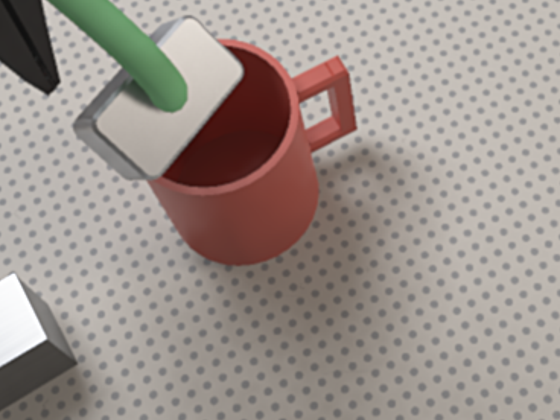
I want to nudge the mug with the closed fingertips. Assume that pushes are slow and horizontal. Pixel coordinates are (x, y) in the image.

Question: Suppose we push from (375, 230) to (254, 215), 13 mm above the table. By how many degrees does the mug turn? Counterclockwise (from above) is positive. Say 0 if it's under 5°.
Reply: -27

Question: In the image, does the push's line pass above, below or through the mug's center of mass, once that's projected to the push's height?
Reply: Below it

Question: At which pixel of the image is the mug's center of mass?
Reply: (242, 157)
